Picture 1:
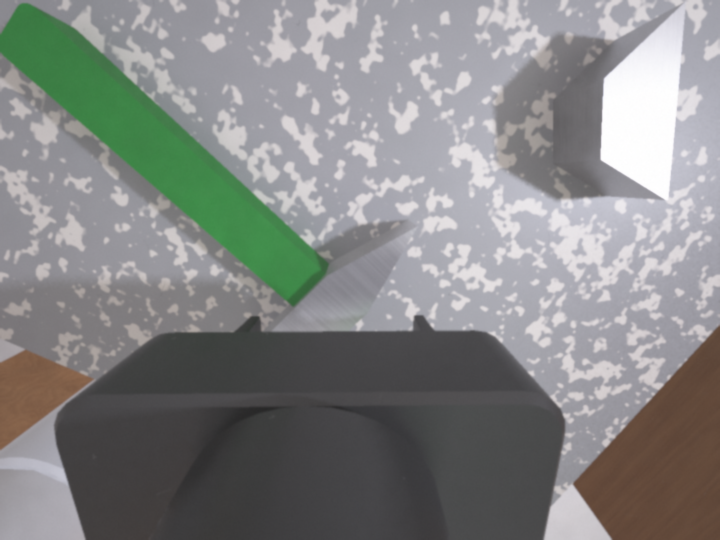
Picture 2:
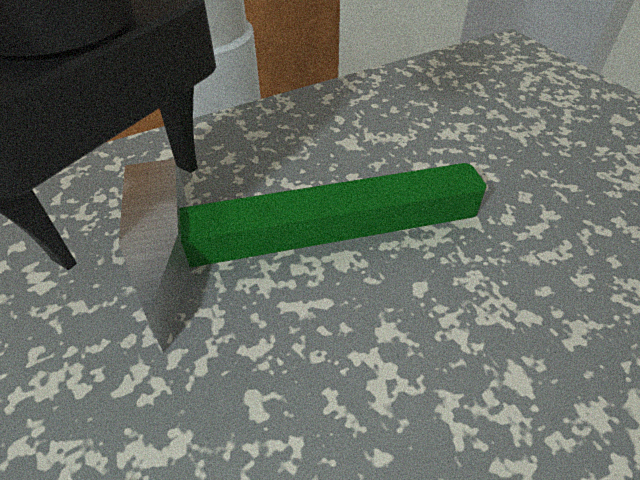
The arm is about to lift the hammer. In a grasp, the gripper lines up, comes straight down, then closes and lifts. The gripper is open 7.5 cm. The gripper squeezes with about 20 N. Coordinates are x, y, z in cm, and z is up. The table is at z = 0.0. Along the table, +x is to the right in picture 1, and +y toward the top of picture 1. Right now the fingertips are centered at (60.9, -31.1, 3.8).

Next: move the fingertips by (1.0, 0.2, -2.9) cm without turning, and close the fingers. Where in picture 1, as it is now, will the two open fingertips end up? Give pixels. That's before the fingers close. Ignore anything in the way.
(292, 301) and (422, 300)

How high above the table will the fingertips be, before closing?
0.8 cm

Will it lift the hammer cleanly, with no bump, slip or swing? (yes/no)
no

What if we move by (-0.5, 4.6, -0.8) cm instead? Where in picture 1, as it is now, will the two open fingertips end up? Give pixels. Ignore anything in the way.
(246, 232) and (403, 232)

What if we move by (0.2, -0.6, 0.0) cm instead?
(267, 337) and (417, 336)

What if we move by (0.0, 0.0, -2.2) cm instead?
(272, 309) and (406, 308)
